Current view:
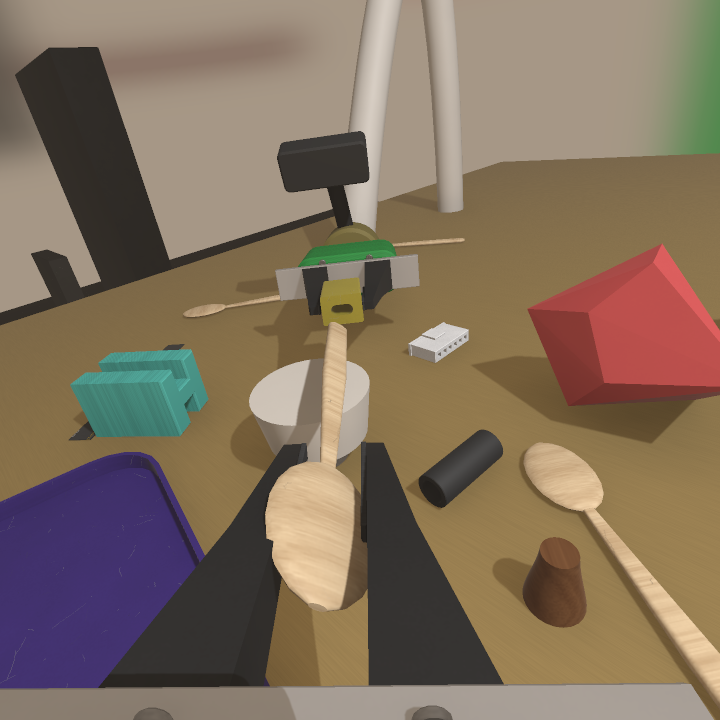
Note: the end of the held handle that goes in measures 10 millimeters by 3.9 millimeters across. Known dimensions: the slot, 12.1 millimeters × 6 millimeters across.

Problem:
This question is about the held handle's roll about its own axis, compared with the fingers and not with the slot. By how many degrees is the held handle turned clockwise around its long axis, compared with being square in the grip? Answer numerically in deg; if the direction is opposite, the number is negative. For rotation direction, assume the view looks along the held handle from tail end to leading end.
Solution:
30.7

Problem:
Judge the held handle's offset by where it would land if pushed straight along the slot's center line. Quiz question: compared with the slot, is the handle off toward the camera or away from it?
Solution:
Away from it

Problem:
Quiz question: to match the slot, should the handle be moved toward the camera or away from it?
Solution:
Toward it

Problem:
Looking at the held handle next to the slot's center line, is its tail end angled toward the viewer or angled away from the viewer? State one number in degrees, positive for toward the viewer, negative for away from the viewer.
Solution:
-0.9

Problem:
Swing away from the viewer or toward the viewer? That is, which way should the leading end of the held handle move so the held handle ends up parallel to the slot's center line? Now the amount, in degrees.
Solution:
Away, 0.9°

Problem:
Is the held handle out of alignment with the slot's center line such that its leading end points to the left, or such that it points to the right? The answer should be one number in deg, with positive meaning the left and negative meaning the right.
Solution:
-0.1

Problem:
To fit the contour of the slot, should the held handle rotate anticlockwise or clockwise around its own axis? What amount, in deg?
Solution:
Anticlockwise, 35.3°

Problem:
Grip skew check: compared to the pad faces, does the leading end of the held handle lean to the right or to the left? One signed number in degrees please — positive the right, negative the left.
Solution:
-1.5

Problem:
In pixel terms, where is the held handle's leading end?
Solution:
(337, 325)

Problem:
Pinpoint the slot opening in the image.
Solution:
(342, 309)

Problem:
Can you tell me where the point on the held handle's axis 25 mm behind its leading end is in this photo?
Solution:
(336, 344)

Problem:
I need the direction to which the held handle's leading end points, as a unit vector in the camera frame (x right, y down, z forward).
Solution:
[-0.01, -0.40, 0.92]

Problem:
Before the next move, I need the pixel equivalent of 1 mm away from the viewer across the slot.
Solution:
1.7

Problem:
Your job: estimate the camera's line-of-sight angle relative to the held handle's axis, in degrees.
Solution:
19.7°

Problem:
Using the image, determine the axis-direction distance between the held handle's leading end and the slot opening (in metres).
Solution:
0.0245 m

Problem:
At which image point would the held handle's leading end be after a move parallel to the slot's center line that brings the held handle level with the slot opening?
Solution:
(338, 311)
